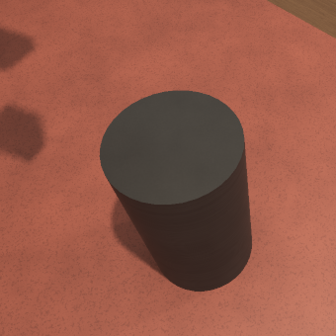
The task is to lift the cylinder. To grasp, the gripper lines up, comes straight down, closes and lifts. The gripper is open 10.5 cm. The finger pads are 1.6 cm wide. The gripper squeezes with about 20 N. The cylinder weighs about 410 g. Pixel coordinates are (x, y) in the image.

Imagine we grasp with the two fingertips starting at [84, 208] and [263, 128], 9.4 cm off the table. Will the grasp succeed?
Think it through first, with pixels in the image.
Way in: clear.
The fingers overlap it by 2.6 cm from their tips.
Width at the pads: 6.9 cm
Once gripped, the pads press on it head-on.
Weight: about 410 g
Center of mass: [191, 203], 0.5 cm horizontally from the middle of where it's gripped
The pads can hold that.
Answer: Yes.
